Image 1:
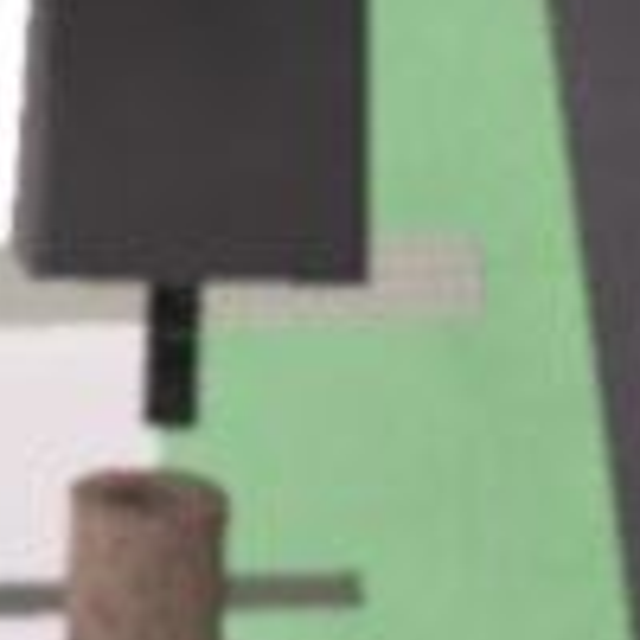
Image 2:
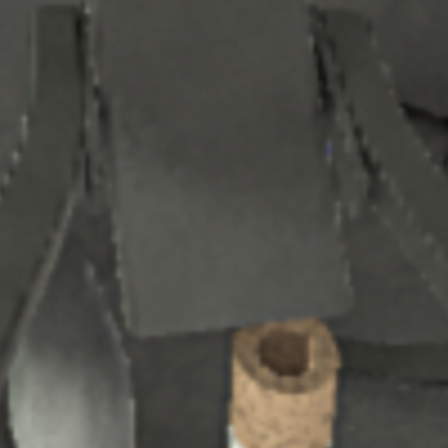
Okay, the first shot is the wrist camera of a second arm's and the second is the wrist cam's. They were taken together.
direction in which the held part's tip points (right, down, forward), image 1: [-0.02, 0.99, 0.12]
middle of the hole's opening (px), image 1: [147, 493]

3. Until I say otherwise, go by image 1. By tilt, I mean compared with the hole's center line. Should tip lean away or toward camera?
away
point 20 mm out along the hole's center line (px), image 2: [290, 249]
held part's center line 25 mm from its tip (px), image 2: [217, 184]
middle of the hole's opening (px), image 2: [285, 349]

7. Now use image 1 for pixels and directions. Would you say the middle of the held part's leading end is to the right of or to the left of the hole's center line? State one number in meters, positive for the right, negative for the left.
+0.0017
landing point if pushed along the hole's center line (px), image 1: [167, 467]
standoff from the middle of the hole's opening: 0.0041 m
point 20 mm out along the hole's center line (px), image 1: [154, 276]
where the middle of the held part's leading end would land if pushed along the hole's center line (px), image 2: [235, 333]

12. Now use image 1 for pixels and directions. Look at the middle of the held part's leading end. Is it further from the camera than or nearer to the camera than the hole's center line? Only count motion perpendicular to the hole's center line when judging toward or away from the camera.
further

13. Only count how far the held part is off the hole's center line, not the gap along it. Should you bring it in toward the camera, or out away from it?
In toward the camera
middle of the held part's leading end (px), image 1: [169, 425]
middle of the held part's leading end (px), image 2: [235, 314]
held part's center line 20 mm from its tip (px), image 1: [176, 209]

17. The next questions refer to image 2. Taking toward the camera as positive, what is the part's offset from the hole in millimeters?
-1.5 mm

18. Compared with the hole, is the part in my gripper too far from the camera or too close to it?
It's too far from the camera.
